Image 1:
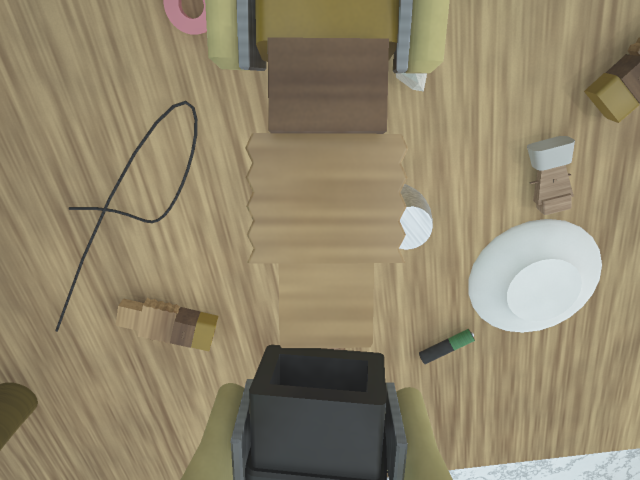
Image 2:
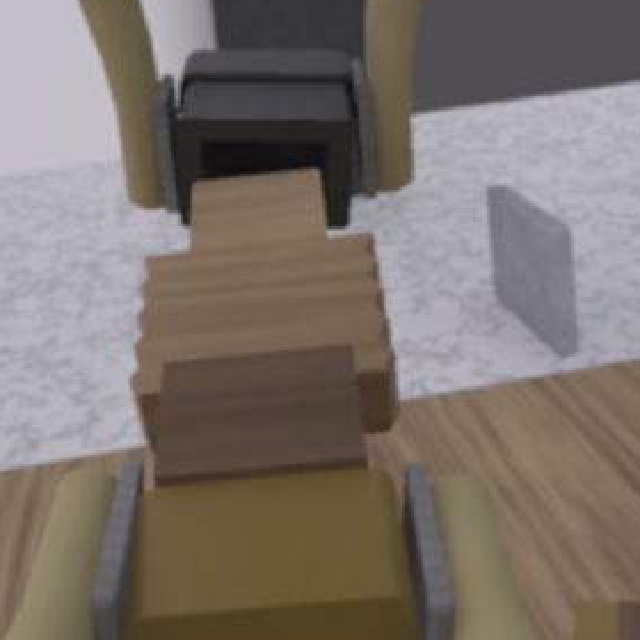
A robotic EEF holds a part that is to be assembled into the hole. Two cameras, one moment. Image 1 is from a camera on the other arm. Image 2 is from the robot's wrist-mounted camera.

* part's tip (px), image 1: x=325, y=339
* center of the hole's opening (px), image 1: x=320, y=371
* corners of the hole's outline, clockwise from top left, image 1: x=279, y=353, x=368, y=360, x=367, y=392, x=269, y=384
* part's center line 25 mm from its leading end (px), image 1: x=325, y=219
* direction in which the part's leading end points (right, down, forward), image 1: [0.00, 0.99, 0.13]
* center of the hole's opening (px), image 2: x=265, y=174
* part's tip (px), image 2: x=259, y=201
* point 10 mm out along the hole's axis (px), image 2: x=264, y=201
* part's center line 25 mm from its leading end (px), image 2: x=263, y=316
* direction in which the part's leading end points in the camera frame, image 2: [-0.01, -0.51, 0.86]
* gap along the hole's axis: 6.8 mm
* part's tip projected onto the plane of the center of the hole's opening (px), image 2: x=260, y=183
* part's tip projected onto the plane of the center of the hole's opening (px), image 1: x=324, y=368
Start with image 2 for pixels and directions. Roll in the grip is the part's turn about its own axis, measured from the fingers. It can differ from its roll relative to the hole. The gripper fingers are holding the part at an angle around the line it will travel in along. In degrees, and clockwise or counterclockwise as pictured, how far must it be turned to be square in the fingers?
7 degrees, clockwise
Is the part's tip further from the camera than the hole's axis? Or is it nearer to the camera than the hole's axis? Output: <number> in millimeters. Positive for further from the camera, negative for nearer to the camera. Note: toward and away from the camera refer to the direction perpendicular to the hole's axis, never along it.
1.5
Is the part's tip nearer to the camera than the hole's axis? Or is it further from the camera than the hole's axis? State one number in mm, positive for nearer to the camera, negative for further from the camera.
-1.5
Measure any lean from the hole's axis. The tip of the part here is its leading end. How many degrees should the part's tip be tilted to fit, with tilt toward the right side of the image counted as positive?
3°
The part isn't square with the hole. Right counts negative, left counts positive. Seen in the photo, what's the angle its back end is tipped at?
-3°
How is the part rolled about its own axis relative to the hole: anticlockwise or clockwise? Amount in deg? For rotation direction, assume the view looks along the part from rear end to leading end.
7° anticlockwise
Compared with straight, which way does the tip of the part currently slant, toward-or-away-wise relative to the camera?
Toward the camera
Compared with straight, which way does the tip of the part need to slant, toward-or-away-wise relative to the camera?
Away from the camera
